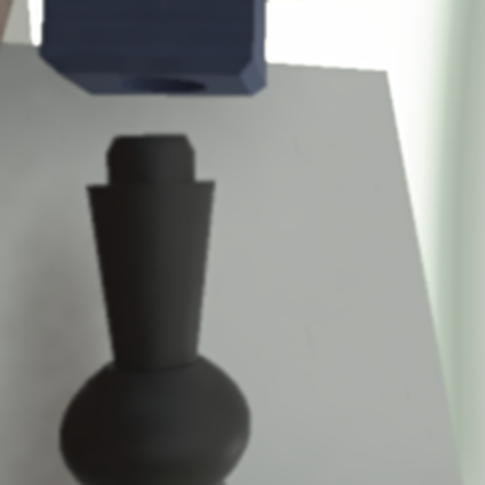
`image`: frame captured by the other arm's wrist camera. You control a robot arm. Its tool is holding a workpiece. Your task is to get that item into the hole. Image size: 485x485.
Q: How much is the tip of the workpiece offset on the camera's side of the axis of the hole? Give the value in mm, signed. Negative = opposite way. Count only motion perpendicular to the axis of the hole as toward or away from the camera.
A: 4

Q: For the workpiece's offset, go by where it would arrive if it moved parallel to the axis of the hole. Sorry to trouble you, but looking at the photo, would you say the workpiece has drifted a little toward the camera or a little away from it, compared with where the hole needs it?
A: toward

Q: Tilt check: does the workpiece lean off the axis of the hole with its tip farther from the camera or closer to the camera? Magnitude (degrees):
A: 5° closer

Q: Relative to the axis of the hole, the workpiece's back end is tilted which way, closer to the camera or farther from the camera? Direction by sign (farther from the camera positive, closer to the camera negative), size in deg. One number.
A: 5

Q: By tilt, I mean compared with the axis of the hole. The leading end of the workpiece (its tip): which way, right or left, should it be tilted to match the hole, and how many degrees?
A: Right, 3°

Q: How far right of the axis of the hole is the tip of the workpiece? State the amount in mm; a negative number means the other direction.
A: -1

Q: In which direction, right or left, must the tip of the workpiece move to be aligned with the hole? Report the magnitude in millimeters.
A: 1 mm right

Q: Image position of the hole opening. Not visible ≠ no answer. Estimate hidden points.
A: (162, 85)

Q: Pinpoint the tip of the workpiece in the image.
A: (150, 135)

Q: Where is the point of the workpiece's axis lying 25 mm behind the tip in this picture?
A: (154, 304)

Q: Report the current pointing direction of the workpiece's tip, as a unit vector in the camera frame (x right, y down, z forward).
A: [-0.03, -1.00, 0.04]

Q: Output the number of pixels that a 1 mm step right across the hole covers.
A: 6.6

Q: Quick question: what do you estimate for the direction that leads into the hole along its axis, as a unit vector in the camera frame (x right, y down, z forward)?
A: [0.01, -0.99, 0.14]

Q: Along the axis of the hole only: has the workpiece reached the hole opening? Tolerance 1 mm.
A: no

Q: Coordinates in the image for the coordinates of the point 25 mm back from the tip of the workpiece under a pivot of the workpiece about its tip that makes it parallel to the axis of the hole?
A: (143, 306)

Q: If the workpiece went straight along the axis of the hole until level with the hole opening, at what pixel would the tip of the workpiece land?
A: (152, 80)

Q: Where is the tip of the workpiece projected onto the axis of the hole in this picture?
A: (160, 138)

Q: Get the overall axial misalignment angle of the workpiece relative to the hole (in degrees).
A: 6
